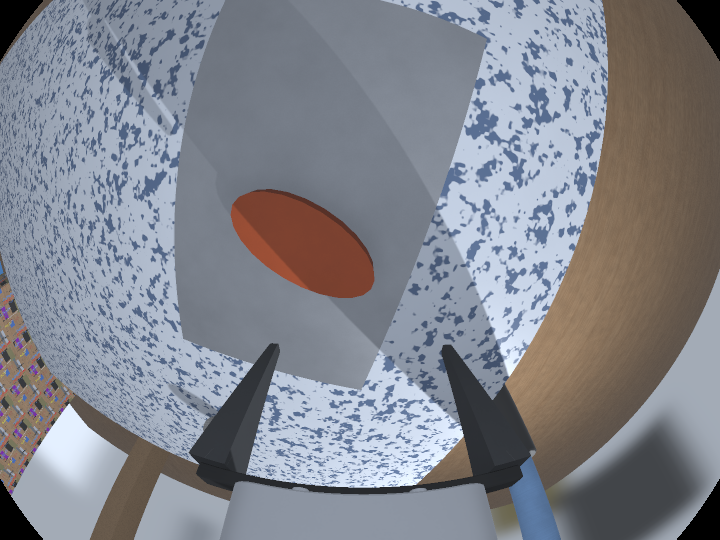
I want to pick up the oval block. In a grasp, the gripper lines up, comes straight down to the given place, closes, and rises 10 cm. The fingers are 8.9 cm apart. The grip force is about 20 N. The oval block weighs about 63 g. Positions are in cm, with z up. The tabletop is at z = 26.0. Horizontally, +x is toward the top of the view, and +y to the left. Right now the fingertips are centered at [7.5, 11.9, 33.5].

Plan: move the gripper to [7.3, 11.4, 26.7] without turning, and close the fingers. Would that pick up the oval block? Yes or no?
No

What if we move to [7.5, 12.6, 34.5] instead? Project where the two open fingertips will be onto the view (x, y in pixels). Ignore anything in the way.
[262, 358] and [433, 361]

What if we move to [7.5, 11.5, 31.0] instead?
[295, 321] and [437, 321]

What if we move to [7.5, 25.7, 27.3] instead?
[162, 287] and [242, 291]

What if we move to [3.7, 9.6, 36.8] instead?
[319, 437] and [478, 429]

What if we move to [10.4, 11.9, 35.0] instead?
[259, 318] and [462, 319]

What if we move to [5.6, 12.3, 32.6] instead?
[281, 359] and [426, 361]

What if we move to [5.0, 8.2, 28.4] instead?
[350, 329] and [464, 326]
